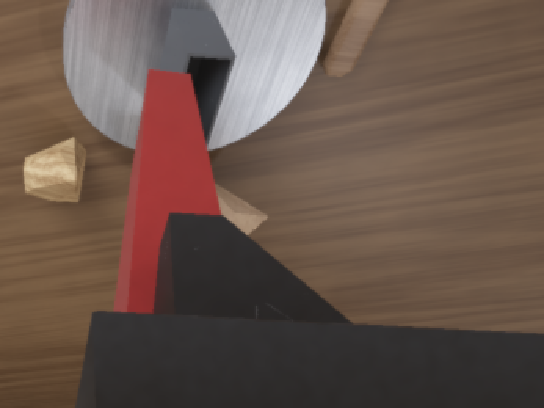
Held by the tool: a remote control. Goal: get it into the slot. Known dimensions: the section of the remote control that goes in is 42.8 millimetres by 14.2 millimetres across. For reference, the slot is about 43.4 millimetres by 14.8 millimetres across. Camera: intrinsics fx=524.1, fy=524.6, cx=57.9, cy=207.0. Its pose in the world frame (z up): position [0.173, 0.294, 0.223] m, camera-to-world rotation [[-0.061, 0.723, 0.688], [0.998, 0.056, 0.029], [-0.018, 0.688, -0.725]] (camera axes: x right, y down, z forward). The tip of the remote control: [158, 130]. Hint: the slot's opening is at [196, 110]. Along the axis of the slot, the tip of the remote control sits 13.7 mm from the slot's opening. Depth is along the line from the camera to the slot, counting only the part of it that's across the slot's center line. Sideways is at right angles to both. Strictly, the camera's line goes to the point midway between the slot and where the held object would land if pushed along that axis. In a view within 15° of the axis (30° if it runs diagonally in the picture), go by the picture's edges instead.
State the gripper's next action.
Swing the remote control's tail end 3 deg to the right and 18 deg away from the viewer, pivoting on its tip. Move the remote control 14.9 mm to the right and 6.0 mm away from the viewer. Then slide it straight in.

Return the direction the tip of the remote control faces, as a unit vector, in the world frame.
[0.27, 0.17, -0.95]

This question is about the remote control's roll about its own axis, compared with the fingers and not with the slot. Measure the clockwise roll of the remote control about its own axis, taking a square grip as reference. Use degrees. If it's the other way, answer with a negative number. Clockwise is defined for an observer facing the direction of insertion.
-1

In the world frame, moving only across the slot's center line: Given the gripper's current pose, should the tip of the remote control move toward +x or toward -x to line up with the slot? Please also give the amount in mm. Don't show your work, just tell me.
-x, 0.6 mm

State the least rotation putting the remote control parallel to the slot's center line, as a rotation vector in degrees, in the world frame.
[-10, 16, 0]
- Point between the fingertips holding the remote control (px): [152, 340]
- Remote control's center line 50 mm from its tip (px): [157, 187]
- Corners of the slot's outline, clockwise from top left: [190, 56], [231, 59], [201, 156], [165, 154]
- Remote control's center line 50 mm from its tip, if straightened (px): [178, 229]
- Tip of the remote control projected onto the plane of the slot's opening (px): [154, 109]
